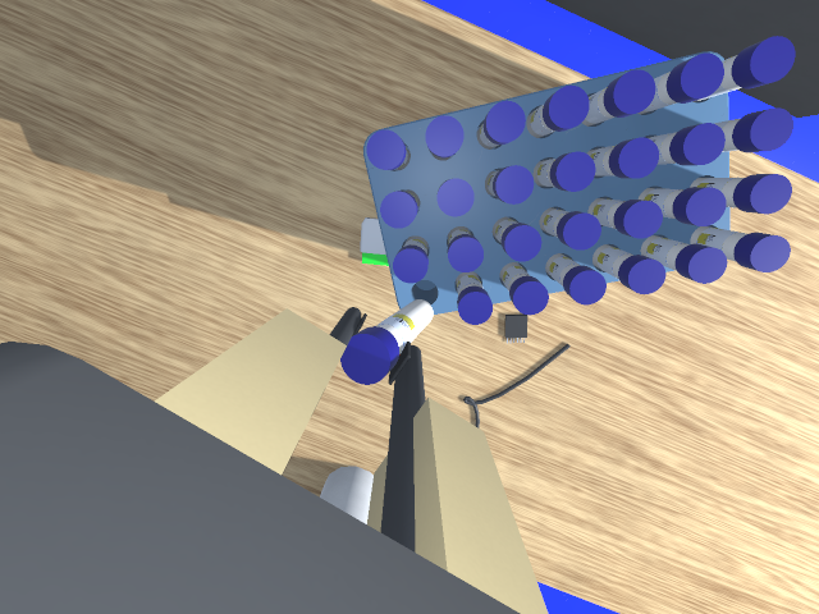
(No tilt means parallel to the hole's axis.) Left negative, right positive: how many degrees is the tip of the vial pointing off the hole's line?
9°
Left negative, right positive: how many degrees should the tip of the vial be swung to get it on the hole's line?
-9°
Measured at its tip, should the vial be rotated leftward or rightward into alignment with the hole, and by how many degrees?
Leftward, 9°
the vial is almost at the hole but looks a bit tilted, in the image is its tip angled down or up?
its tip is angled down.
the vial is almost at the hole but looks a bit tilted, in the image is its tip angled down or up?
its tip is angled down.
